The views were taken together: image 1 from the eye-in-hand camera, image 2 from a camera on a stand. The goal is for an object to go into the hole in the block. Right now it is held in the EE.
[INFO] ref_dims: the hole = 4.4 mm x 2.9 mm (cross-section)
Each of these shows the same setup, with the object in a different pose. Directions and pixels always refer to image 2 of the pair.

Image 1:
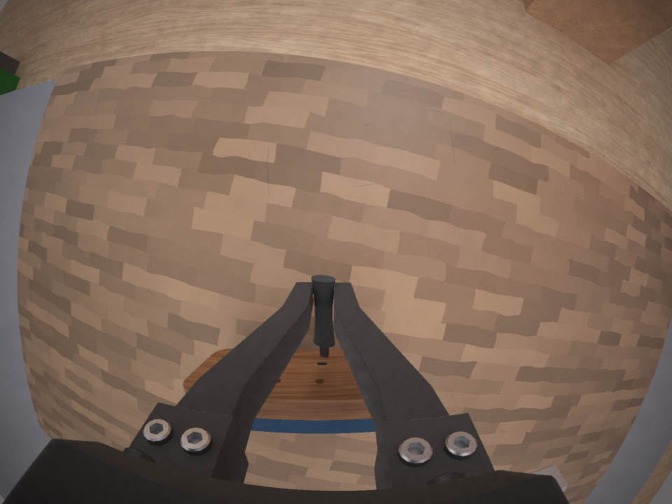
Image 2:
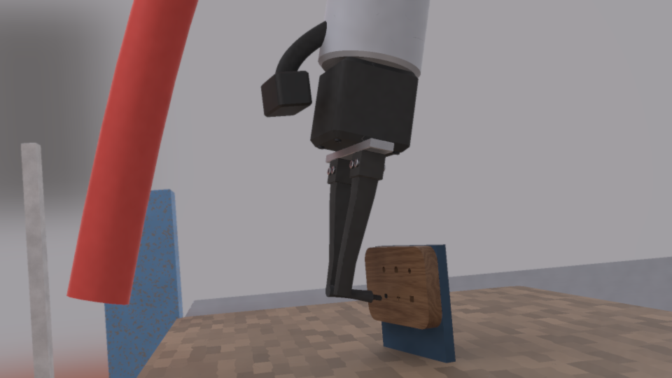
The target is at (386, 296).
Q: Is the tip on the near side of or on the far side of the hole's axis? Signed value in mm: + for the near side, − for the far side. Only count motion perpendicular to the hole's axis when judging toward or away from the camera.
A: -1
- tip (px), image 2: (380, 298)
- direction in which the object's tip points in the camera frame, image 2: [0.93, 0.18, 0.32]

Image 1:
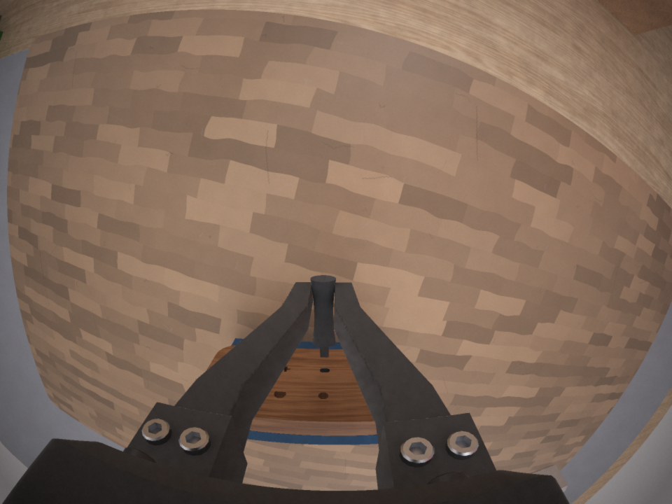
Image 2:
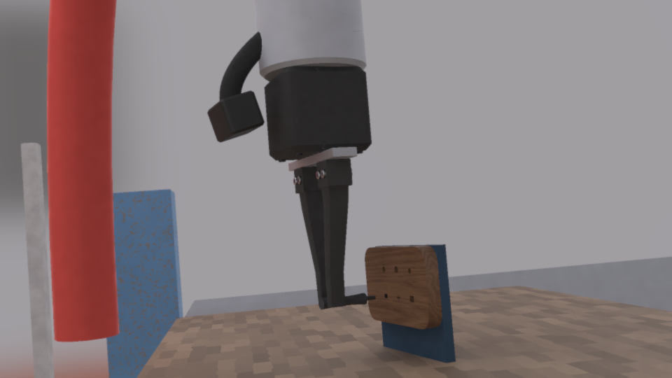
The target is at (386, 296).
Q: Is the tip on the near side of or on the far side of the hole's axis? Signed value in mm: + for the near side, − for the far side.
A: 0
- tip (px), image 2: (374, 297)
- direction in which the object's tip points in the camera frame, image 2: [0.92, -0.05, 0.38]

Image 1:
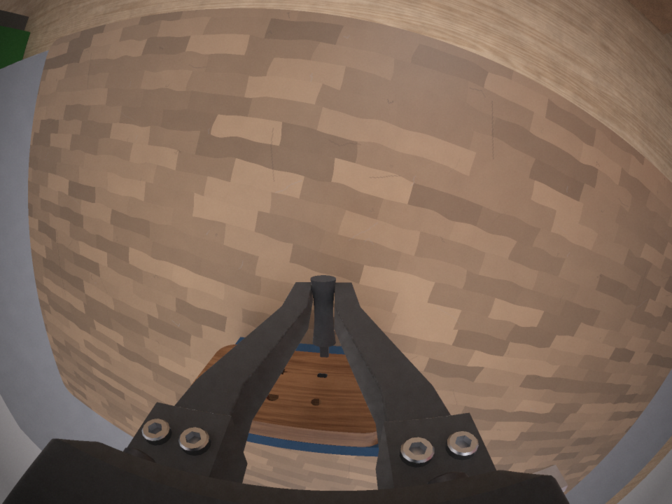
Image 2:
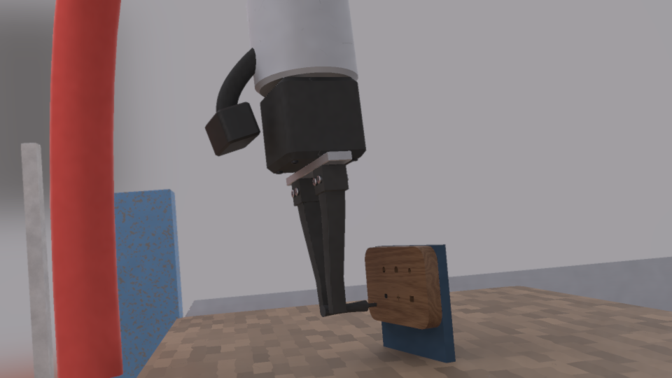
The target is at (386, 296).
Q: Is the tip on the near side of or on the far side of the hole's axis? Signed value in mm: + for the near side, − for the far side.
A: -1
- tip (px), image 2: (375, 304)
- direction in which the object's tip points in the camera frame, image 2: [0.92, -0.05, 0.38]

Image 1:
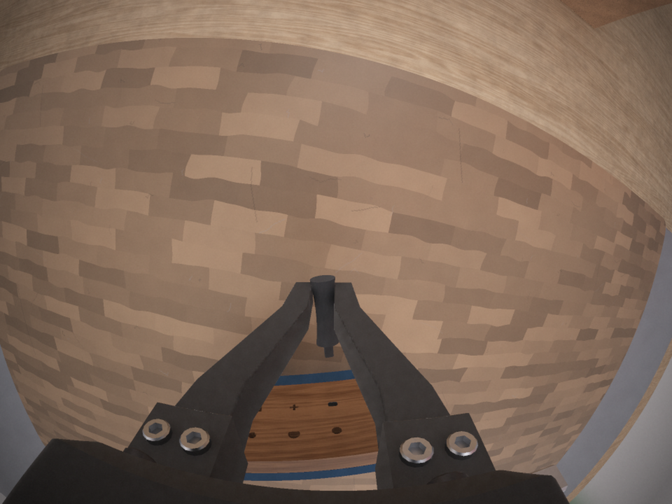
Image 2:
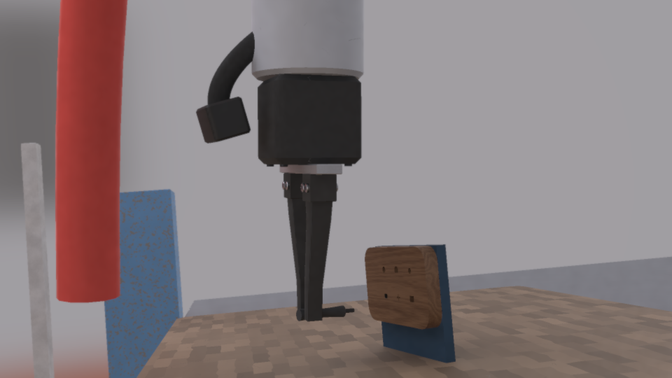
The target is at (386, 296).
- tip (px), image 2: (353, 310)
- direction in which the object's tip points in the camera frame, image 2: [0.92, -0.02, 0.39]
